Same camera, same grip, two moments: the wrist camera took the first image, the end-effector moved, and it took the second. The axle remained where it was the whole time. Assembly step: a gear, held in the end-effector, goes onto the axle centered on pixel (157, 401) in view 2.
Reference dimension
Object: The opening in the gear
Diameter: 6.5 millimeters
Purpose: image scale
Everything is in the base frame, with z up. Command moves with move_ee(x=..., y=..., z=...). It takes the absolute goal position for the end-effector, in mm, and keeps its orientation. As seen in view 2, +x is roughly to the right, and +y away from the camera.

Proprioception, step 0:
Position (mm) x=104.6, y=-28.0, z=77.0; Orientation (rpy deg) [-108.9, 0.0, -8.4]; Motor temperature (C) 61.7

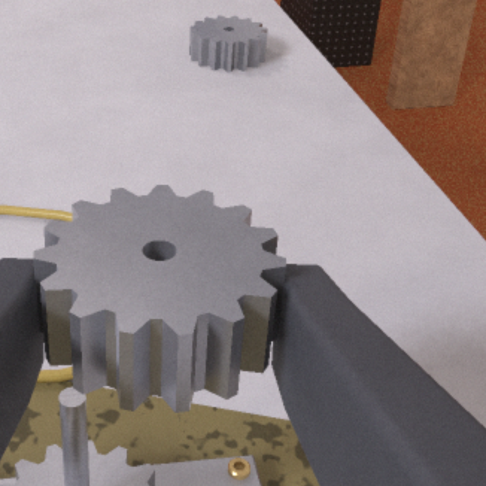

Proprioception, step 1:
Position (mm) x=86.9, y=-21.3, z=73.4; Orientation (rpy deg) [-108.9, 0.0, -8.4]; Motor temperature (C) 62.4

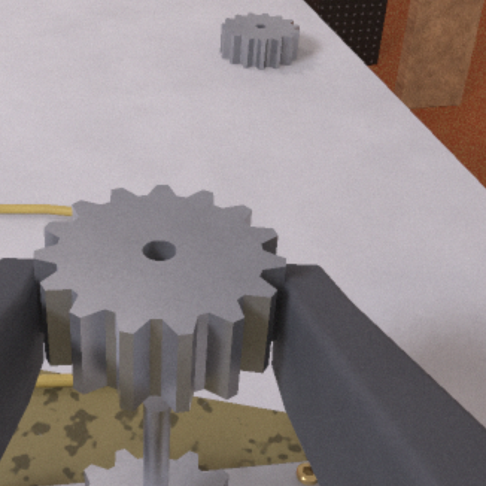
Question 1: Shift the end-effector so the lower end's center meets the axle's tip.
move_ee(x=87.0, y=-21.4, z=52.0)

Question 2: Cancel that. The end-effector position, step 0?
x=104.6, y=-28.0, z=77.0

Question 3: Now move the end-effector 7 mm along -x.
move_ee(x=79.9, y=-21.3, z=73.4)
